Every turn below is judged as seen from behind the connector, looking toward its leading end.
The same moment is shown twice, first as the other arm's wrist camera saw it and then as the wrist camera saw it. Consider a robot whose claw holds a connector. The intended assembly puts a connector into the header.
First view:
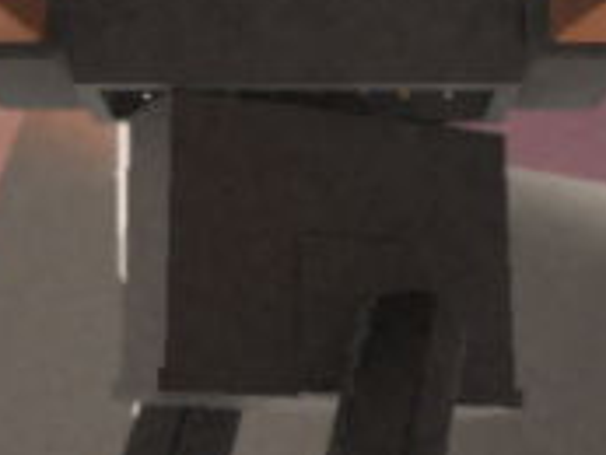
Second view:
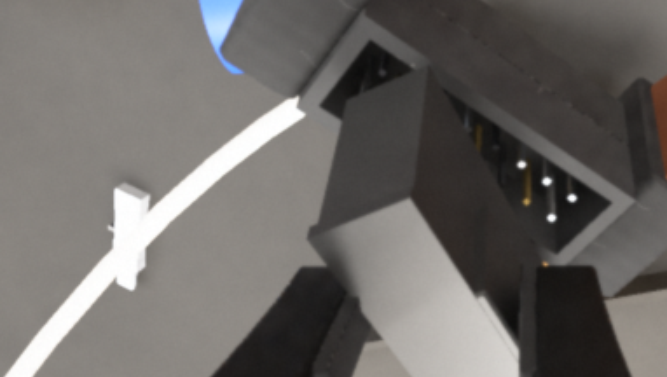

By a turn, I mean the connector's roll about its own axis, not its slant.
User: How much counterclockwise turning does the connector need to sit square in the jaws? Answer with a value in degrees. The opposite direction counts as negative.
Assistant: -24
